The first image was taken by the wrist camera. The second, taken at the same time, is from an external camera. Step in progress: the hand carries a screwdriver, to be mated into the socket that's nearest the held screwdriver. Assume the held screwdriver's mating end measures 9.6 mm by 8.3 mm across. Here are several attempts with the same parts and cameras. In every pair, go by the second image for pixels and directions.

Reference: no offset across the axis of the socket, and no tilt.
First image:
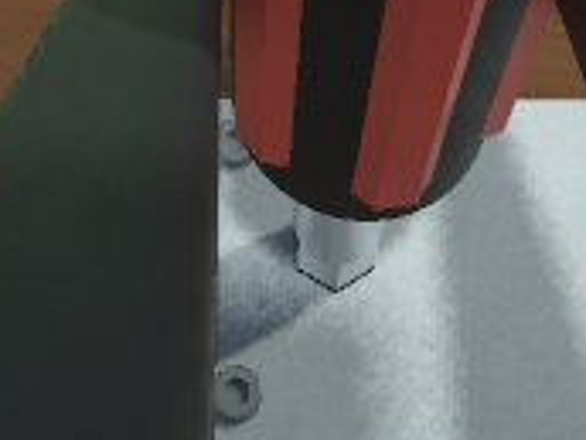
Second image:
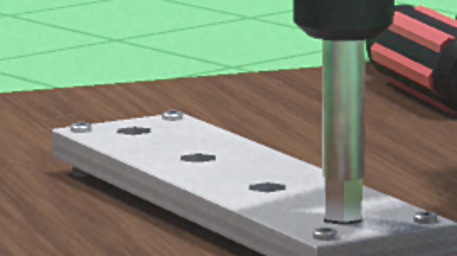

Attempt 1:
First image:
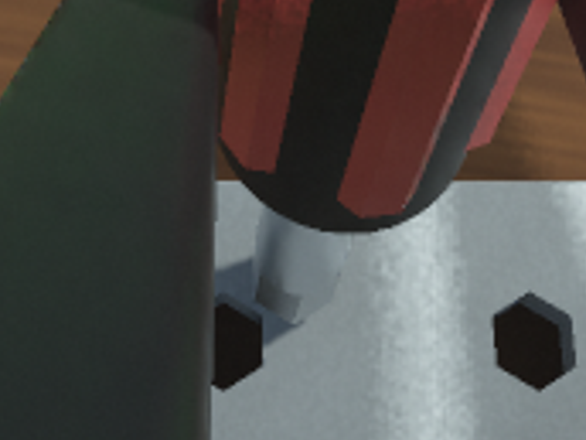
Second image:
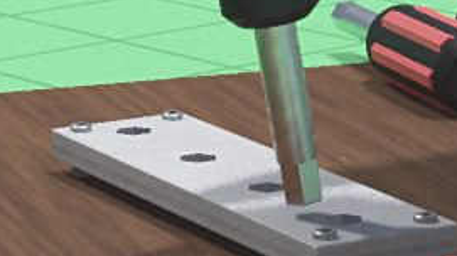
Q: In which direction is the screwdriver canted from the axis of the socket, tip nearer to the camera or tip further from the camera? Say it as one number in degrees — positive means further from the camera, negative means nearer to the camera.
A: 1
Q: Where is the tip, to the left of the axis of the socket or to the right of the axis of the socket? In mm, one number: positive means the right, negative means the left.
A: -9
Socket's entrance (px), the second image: x=343, y=219
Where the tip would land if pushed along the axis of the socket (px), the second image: x=304, y=215
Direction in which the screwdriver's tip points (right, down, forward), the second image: [0.15, 0.95, 0.27]

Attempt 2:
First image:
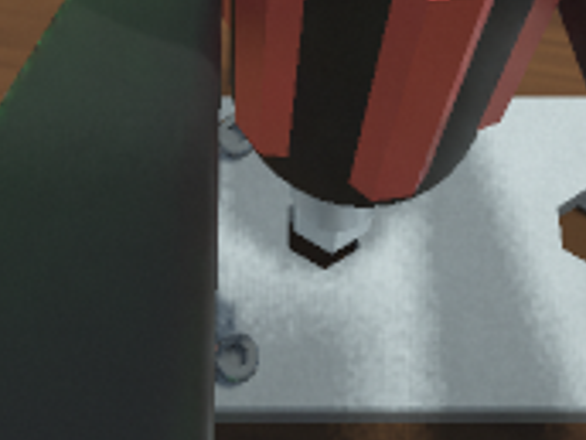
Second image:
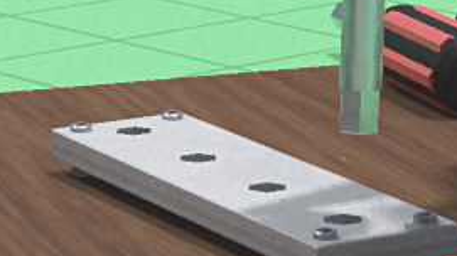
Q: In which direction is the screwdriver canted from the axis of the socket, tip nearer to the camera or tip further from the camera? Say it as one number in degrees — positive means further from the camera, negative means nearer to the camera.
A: -2
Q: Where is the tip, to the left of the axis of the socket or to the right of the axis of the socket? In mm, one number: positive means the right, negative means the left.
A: 3
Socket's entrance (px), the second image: x=343, y=219
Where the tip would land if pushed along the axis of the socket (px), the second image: x=358, y=217
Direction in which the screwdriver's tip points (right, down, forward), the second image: [-0.05, 0.97, 0.22]

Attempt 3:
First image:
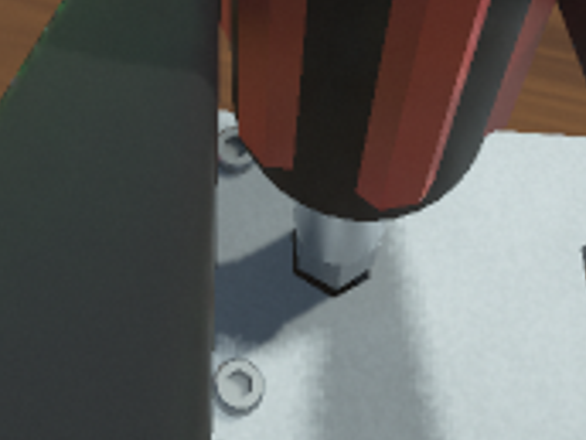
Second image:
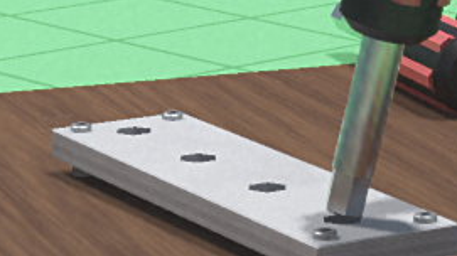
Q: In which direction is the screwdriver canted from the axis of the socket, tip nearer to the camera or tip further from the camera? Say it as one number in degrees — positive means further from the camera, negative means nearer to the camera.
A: 3
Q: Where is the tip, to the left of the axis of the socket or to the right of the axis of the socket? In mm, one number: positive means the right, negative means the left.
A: 0
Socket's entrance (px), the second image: x=343, y=219
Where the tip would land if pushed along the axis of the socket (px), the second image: x=343, y=219
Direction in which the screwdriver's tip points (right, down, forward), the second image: [-0.23, 0.93, 0.28]

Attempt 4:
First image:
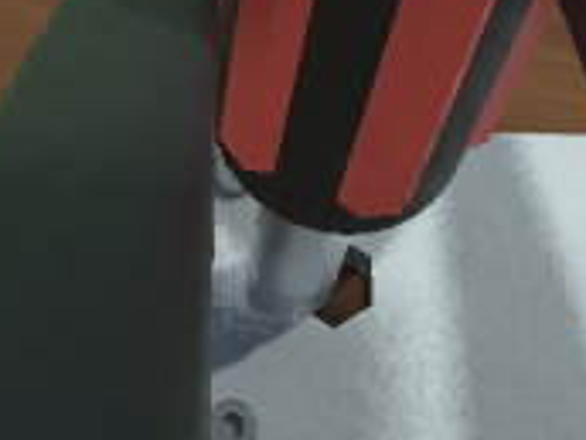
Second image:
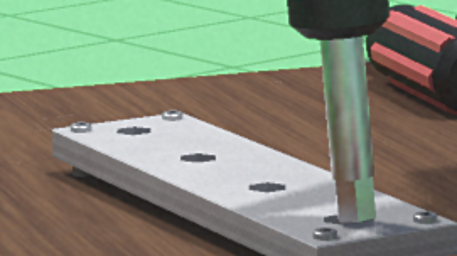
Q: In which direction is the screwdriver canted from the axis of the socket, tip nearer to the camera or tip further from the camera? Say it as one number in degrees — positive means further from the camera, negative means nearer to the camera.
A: -2
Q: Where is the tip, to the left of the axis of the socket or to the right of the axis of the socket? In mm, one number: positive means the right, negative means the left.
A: 3
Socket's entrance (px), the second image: x=343, y=219
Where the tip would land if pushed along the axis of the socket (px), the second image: x=357, y=224
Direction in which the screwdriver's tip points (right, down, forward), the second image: [0.08, 0.97, 0.22]

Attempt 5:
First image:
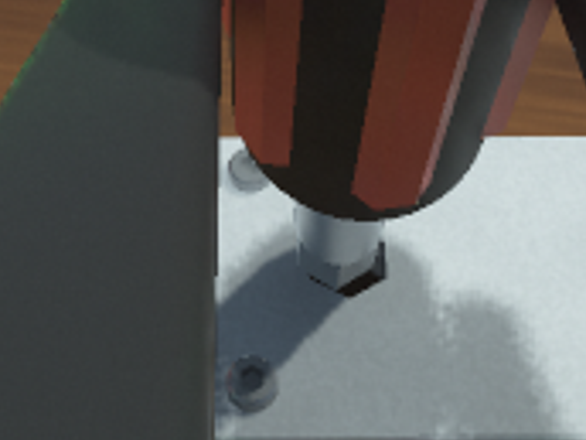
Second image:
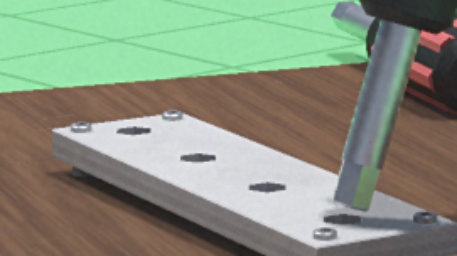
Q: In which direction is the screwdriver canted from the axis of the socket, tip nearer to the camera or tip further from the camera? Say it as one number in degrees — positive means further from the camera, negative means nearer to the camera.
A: -10
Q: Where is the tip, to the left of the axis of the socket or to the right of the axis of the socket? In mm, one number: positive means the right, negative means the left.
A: 1
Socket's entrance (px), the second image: x=343, y=219
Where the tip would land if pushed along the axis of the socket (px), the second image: x=349, y=220
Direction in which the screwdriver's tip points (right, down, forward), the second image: [-0.28, 0.96, 0.06]
